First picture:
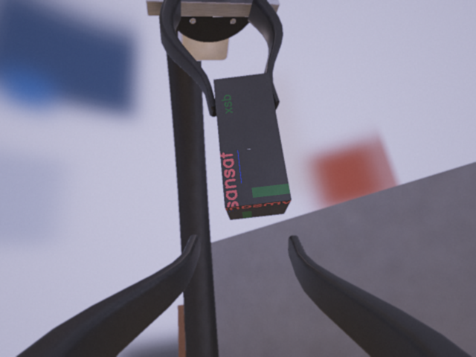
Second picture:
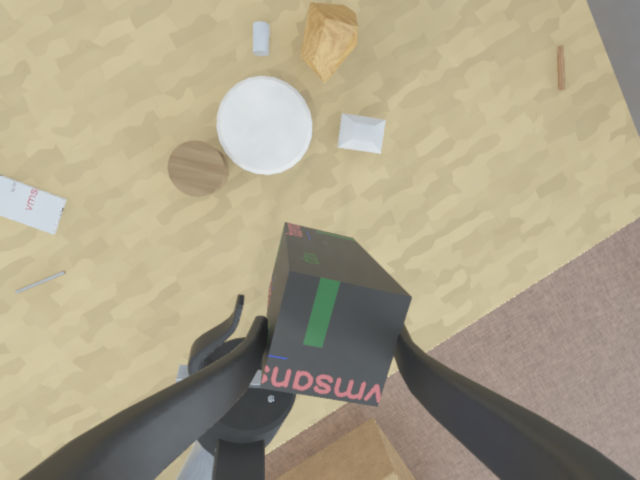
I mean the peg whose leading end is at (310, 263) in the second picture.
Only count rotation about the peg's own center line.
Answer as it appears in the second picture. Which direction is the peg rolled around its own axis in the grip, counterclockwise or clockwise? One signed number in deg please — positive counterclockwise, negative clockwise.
-15
